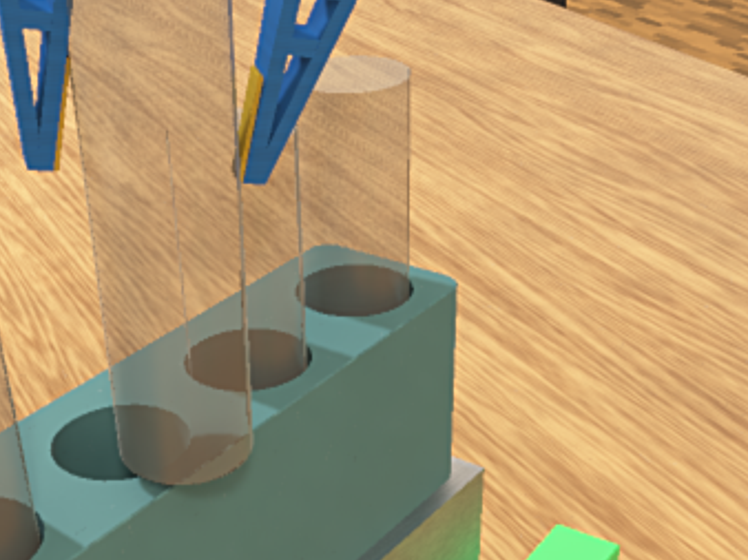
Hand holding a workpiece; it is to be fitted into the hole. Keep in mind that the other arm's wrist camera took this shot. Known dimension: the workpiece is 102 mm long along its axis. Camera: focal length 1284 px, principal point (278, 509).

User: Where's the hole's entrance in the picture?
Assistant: (120, 440)
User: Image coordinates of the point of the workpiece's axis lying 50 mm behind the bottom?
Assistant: (167, 235)
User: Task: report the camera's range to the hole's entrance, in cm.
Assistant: 28.6 cm
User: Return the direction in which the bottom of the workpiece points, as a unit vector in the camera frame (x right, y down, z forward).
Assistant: [0.03, 0.77, 0.64]
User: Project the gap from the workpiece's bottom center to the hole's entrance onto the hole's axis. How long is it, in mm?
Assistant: 3.3 mm
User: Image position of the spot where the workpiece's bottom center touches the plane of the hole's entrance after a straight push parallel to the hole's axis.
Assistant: (187, 459)
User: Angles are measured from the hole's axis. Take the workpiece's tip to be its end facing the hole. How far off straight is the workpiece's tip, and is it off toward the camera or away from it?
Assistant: 4°, away from the camera
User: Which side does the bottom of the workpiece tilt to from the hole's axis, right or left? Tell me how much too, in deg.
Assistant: Left, 1°
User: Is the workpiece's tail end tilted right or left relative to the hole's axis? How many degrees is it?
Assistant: Right, 1°
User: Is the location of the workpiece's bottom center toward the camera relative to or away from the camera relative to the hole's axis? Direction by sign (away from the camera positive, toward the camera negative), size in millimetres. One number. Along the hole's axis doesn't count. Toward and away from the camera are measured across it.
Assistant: -10.7
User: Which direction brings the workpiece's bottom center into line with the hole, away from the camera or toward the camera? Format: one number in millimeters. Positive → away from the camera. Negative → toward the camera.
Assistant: 10.7
